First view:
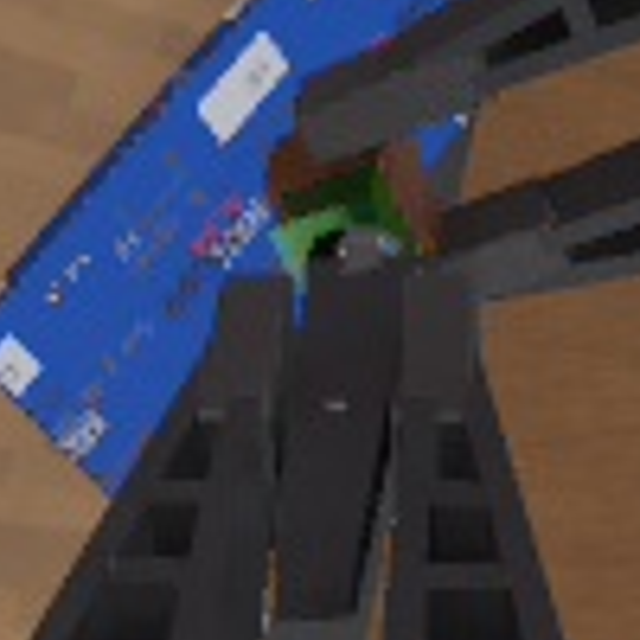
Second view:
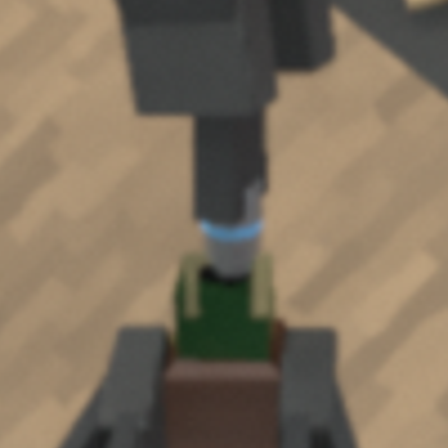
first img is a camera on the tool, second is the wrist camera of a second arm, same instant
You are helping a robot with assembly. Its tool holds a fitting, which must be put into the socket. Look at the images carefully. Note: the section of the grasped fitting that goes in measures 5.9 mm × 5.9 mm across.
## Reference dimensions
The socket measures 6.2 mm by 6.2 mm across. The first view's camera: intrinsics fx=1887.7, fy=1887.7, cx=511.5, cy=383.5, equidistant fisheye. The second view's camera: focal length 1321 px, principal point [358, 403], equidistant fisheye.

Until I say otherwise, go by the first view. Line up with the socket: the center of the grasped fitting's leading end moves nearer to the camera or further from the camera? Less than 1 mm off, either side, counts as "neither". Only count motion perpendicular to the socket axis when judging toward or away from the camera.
Further

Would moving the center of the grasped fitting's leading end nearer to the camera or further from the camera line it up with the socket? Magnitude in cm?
Further, 0.32 cm

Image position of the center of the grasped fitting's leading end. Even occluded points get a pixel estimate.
[371, 245]

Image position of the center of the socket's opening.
[341, 259]

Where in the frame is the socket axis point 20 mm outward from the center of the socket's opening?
[321, 357]

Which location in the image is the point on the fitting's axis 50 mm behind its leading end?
[323, 537]

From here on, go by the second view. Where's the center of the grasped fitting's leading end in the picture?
[233, 268]

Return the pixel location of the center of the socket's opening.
[224, 272]

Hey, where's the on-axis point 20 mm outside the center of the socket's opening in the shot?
[220, 107]

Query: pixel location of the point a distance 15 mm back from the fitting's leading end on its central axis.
[230, 141]

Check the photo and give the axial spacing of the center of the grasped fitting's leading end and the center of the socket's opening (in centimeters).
0.25 cm

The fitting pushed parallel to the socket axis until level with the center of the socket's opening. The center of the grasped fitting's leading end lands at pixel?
[233, 288]

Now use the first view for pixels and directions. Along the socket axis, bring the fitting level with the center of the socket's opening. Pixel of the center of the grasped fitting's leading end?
[373, 234]
